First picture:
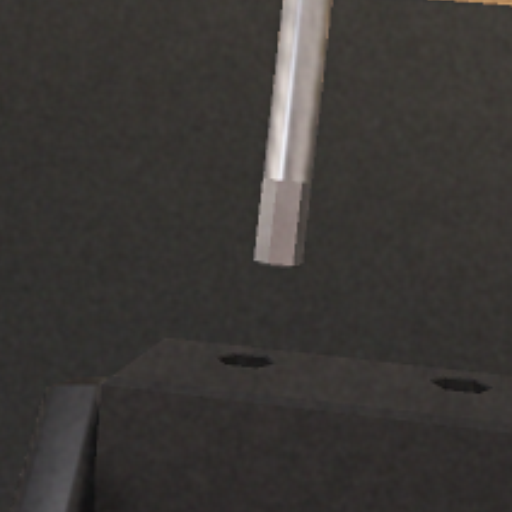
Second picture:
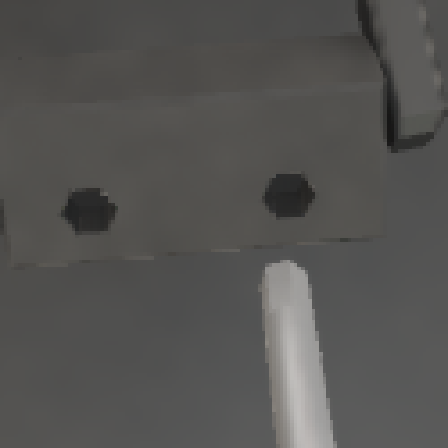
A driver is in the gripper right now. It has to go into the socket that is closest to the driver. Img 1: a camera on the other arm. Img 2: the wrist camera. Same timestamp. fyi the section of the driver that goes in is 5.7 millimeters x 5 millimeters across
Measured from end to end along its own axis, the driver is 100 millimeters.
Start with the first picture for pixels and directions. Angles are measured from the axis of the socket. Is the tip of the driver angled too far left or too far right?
Too far left

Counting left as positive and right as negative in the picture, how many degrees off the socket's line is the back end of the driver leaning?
-1.6°

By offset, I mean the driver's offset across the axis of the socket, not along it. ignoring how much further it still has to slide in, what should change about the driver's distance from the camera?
make it closer

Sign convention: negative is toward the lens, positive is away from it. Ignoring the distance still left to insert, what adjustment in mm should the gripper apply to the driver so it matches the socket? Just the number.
-4.9

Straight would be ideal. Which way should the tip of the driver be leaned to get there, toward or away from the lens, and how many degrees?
Away from the lens, 2.2°

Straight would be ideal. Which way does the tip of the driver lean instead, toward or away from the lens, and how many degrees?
Toward the lens, 2.2°

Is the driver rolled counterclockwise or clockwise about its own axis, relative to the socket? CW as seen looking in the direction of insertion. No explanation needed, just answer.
Counterclockwise

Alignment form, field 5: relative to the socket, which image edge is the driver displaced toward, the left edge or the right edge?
Right edge

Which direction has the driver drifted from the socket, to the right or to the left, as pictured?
It has drifted to the right.
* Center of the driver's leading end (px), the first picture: [277, 265]
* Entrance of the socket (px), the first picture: [246, 359]
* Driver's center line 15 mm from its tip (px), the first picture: [292, 138]
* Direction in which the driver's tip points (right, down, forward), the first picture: [-0.11, 0.99, 0.00]
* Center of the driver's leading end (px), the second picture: [283, 278]
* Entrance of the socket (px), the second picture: [288, 196]
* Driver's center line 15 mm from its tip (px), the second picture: [293, 352]
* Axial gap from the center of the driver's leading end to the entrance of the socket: 10.2 mm
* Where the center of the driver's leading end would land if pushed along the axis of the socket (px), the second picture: [275, 236]
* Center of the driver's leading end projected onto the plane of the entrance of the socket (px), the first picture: [270, 351]

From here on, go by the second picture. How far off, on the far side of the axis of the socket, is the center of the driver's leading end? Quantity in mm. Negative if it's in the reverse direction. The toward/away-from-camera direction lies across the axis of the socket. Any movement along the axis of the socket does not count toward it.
5.0
